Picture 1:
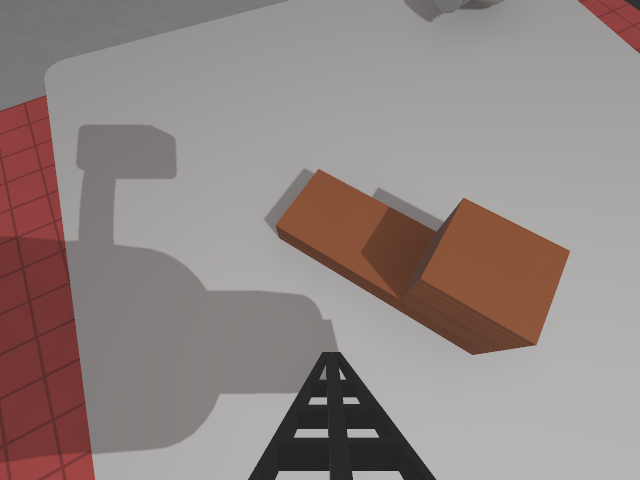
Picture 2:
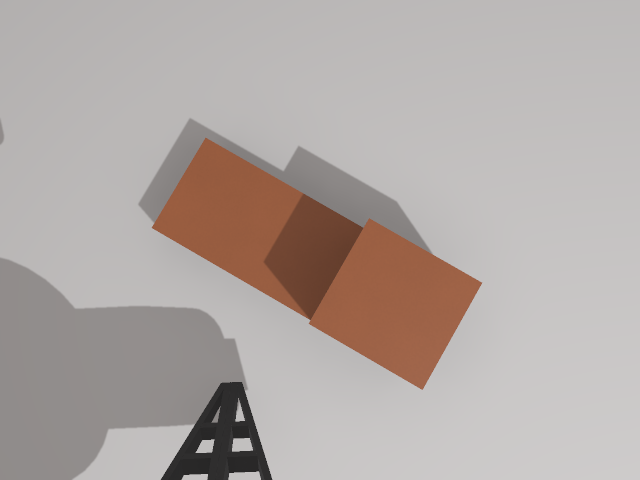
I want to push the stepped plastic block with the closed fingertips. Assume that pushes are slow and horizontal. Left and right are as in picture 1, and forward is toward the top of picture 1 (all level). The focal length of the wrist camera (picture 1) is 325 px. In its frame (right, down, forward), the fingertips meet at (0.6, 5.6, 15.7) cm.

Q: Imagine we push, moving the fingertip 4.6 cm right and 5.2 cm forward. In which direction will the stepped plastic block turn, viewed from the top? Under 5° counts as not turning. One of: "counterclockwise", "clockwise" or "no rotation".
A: clockwise

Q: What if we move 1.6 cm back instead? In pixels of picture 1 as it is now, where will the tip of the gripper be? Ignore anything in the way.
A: (331, 391)

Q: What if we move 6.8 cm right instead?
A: (472, 355)
